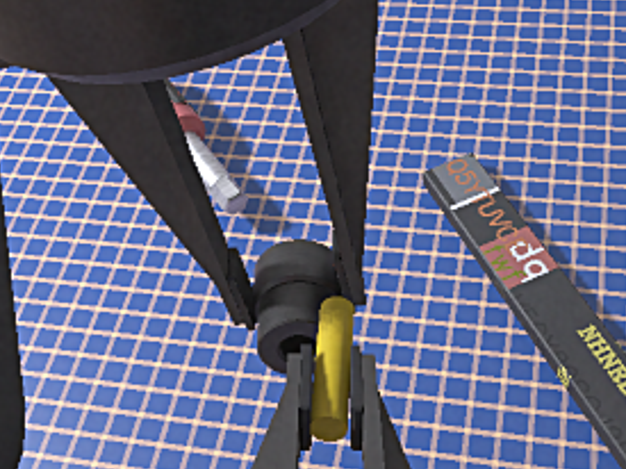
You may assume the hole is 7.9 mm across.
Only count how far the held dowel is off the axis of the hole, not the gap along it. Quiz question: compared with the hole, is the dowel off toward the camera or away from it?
Toward it
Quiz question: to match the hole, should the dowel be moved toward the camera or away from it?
Away from it
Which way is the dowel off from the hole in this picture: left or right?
right
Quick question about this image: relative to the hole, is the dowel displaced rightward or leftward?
It's displaced rightward.
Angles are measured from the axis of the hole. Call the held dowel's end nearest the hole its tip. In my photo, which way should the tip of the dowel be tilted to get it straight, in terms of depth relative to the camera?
Toward the camera
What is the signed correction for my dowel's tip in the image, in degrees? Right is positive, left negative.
-4°
